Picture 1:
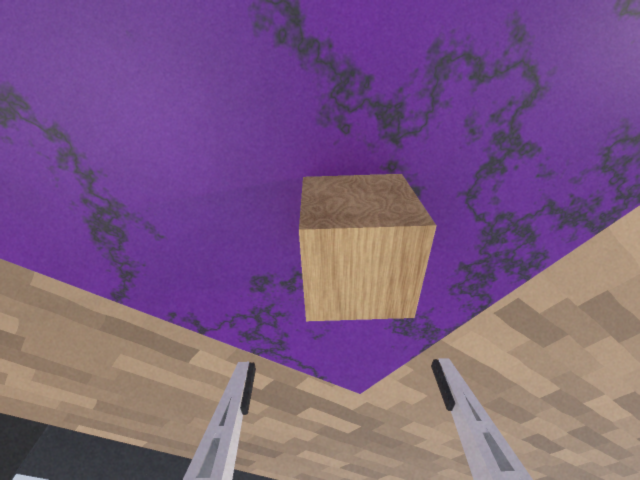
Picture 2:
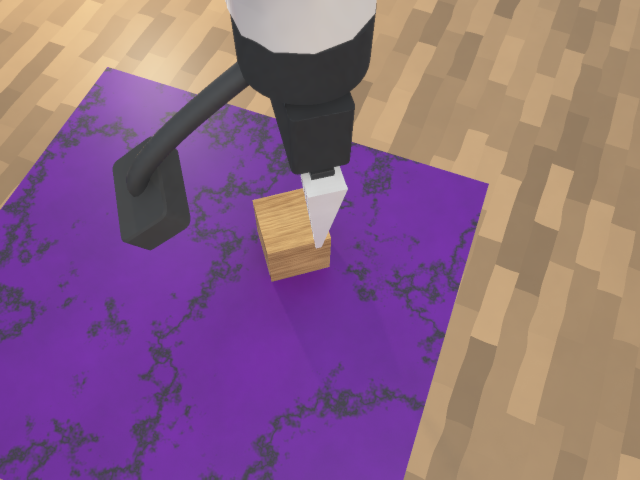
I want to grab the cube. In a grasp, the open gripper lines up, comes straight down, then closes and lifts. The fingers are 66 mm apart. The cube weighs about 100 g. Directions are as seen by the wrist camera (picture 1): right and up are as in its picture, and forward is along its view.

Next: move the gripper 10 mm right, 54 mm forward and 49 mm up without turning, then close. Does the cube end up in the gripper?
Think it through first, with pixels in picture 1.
Open fingertips: (294, 234) and (412, 233)
Their height above the table: 18 mm
Way in: clear.
The fingers overlap it by 37 mm from their tips.
Width at the pads: 54 mm
Once gripped, the pads press on it head-on.
Weight: about 100 g
Center of mass: (356, 244), 1 mm horizontally from the middle of where it's gripped
The pads can hold that.
Answer: Yes

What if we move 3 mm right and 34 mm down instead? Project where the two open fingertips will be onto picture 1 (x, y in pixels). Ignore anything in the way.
(263, 457) and (439, 453)

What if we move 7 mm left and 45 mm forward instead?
(261, 327) and (385, 326)

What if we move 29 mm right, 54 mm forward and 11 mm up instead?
(329, 302) and (445, 301)
